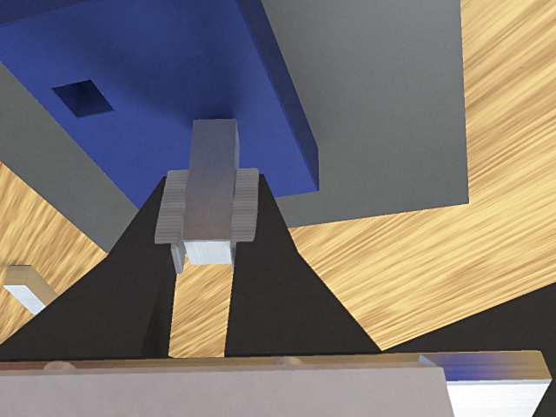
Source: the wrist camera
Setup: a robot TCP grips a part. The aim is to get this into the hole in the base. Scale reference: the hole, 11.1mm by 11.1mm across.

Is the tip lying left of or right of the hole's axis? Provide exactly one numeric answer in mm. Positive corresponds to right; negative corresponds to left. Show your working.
Tip at (217, 132), hole at (83, 100)
Gap along the axis ≈ 2.7 mm
Pushed straight in, it lands at (218, 124)
Its miss has a component of 136.9 px right
Scale that way ≈ 4.0 px/mm
Offset = 136.9 / 4.0 = 34.2 mm
Final answer: 34.2
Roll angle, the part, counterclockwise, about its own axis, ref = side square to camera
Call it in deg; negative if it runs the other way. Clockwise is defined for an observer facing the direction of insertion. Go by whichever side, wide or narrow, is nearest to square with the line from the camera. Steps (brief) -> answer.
Across its tip, its midline runs from (196, 133) to (238, 132)
Square to the camera, that would run from (196, 131) to (238, 134)
So it's rolled about 9° counterclockwise
Final answer: 9
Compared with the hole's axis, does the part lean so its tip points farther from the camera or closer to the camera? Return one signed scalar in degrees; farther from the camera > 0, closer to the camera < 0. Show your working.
If it were straight, the part would be seen about 50° from end-on
It's seen about 48° from end-on
Its rear end leans 50 - 48 = 2° closer to the camera, so its tip points farther from the camera
Final answer: 2
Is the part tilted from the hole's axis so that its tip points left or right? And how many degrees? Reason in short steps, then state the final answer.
Tip at (217, 132)
30 mm back along its center line: (211, 230)
If it were straight, that would be at (207, 231)
The difference has a component of 3.2 px right
At about 4.3 px/mm, that's 3.2 / 4.3 = 0.7 mm
Its rear end leans asin(0.7 / 30) = 1° that way, so its tip points left
Final answer: Left, 1 degree
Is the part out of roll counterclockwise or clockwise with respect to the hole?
Clockwise
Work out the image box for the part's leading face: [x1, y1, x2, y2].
[193, 117, 239, 146]
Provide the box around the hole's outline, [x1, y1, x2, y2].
[51, 80, 114, 118]
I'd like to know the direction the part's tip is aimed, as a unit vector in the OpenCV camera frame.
[-0.01, -0.83, 0.56]
